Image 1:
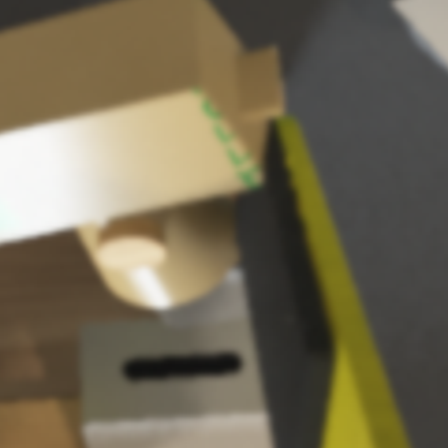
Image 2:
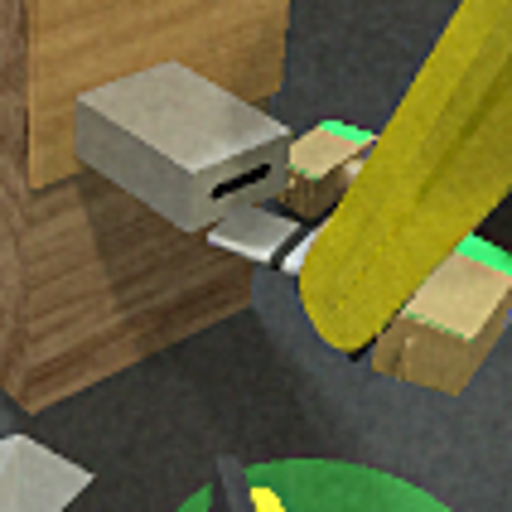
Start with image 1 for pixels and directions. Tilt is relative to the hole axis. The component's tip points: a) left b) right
b

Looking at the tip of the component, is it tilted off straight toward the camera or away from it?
Away

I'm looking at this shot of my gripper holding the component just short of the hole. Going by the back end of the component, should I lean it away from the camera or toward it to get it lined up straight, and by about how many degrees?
Away from the camera, 3°

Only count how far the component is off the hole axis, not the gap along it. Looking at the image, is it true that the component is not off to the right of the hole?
No

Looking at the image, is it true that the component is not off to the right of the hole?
No

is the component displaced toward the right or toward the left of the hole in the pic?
toward the right

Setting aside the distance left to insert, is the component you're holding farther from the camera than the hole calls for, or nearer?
Farther

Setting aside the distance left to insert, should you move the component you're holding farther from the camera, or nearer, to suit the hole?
Nearer
